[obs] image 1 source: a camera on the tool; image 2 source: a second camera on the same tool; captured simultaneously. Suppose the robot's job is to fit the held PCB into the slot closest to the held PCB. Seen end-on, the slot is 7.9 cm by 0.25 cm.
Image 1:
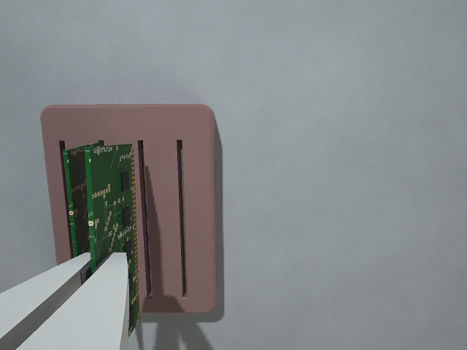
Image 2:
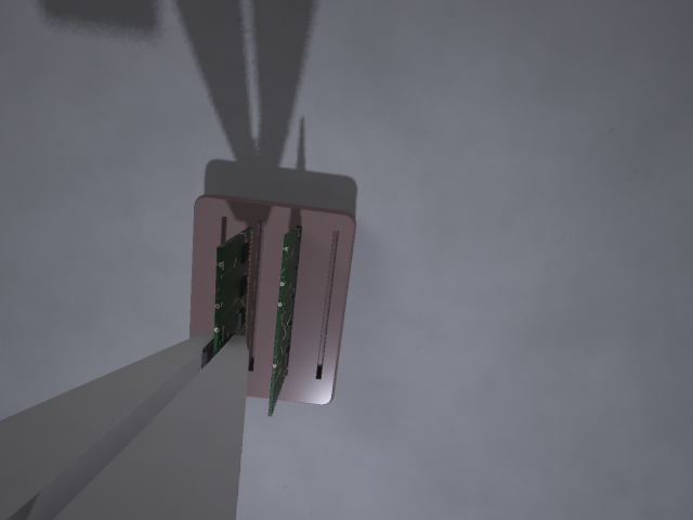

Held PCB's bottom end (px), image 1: [135, 234]
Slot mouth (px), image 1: [144, 222]
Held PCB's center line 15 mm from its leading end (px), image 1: [122, 245]
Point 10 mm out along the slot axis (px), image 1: [139, 230]
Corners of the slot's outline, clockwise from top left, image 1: [137, 142], [142, 142], [151, 296], [146, 296]
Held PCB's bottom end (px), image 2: [246, 311]
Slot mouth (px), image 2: [256, 299]
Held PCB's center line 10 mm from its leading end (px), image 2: [240, 321]
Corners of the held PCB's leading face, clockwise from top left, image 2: [249, 230], [253, 231], [243, 382], [240, 382]
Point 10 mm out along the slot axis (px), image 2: [250, 306]
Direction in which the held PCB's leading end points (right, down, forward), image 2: [-0.04, -0.26, 0.97]
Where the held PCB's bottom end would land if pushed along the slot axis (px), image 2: [256, 300]
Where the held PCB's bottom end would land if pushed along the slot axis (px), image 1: [144, 222]
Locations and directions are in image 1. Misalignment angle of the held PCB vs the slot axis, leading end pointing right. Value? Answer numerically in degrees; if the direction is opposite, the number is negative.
3
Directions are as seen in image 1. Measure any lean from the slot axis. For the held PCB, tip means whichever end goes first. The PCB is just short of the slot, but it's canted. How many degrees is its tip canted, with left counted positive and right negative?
-3°
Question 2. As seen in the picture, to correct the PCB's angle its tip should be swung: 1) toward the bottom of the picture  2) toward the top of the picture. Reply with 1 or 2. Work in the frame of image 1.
2
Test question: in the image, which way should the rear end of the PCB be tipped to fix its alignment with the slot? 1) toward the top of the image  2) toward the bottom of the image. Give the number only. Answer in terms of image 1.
2
